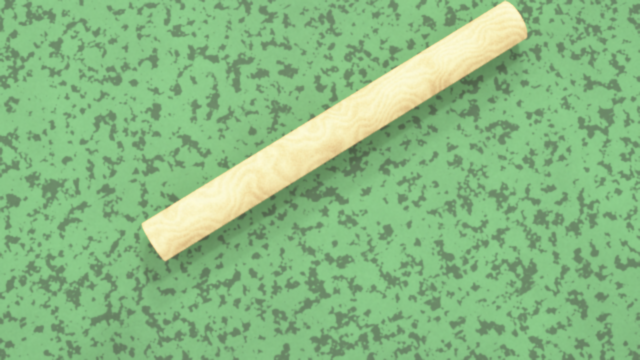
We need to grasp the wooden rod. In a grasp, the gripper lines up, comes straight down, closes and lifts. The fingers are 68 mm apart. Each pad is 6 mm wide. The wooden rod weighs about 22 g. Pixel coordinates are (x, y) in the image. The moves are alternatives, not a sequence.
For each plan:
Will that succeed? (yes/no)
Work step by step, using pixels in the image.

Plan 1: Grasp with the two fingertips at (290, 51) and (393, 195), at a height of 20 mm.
Way in: clear.
Between the pads: nothing. They close 4 mm short of it.
Answer: no

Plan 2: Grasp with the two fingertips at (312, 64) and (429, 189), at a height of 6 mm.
Way in: clear.
The fingers overlap it by 11 mm from their tips.
Width at the pads: 18 mm
Once gripped, the pads press on it about 10° from head-on.
Weight: about 22 g
Center of mass: (337, 129), 11 mm horizontally from the middle of where it's gripped
The pads can hold that.
Answer: yes

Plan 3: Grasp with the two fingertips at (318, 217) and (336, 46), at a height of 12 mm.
Way in: clear.
The fingers overlap it by 5 mm from their tips.
They meet a corner or a slope.
That's too steep for friction to hold.
Answer: no

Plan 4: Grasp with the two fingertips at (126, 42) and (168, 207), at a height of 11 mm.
Way in: a finger hits the wooden rod at (177, 220).
Answer: no
